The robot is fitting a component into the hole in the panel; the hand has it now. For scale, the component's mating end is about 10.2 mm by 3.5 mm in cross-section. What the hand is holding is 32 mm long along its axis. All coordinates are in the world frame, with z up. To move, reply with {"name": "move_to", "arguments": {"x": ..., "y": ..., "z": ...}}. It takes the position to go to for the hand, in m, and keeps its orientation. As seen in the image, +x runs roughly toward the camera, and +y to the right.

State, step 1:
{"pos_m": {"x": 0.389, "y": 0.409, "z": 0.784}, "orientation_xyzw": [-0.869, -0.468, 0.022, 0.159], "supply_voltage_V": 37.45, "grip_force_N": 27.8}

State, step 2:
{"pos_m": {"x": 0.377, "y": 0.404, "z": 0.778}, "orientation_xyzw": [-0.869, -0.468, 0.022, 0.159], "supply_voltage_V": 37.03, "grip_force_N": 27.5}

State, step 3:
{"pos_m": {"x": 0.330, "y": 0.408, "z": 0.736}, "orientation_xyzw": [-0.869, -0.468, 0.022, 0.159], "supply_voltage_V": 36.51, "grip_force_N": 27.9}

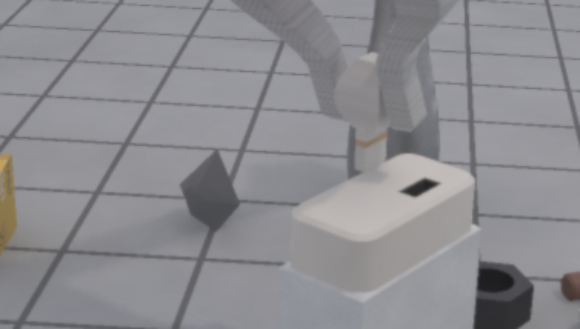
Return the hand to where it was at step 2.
{"name": "move_to", "arguments": {"x": 0.377, "y": 0.404, "z": 0.778}}

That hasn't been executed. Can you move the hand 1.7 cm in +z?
{"name": "move_to", "arguments": {"x": 0.330, "y": 0.408, "z": 0.753}}
